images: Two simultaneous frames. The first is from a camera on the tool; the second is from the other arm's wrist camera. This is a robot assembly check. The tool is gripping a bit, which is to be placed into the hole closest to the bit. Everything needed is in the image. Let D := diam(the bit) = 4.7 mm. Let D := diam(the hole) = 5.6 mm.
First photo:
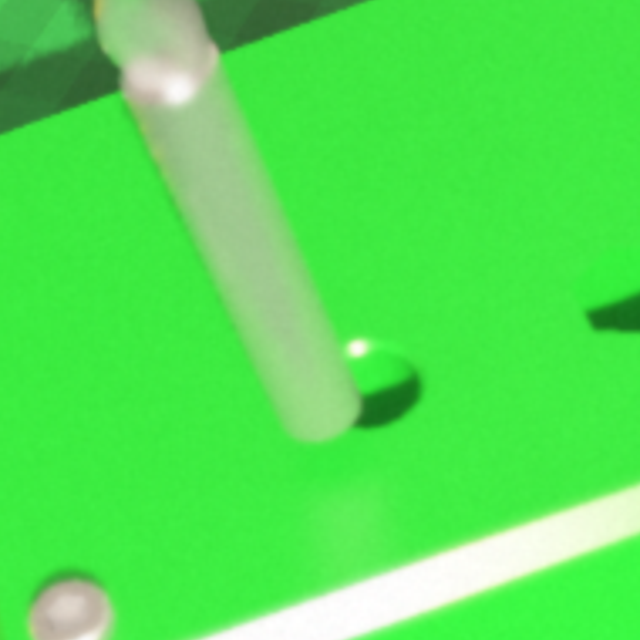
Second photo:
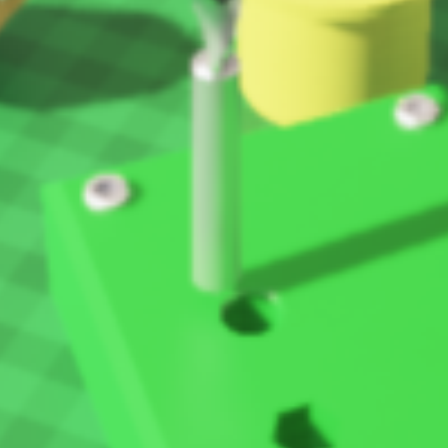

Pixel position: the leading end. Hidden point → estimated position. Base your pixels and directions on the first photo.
(322, 412)
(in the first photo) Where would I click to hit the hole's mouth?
(370, 384)
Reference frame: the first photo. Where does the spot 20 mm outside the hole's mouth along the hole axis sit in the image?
(309, 144)
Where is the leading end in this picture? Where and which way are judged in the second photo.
(216, 279)
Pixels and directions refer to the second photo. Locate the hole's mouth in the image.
(251, 312)
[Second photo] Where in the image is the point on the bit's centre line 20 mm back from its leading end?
(217, 122)
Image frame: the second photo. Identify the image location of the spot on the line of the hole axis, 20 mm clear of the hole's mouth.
(249, 170)
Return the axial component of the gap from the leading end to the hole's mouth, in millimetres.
2.3
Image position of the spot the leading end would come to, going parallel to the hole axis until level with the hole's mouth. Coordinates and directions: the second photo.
(217, 295)
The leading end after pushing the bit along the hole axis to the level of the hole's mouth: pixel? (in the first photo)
(329, 436)
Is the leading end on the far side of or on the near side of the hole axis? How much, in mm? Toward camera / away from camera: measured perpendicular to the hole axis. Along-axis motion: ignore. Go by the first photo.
2.8 mm to the near side
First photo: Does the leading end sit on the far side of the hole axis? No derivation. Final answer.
no
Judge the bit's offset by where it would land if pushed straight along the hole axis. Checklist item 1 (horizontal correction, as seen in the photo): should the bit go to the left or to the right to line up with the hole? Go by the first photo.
Right
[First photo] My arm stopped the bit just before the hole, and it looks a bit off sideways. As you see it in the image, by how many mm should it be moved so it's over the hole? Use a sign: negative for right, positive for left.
-3.0 mm
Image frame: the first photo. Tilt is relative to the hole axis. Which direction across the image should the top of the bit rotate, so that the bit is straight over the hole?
Right
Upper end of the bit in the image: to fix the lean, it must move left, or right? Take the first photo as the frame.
right
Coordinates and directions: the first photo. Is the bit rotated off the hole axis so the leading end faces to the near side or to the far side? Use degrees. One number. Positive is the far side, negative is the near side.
-2
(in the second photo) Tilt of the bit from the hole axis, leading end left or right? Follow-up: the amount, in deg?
1° left
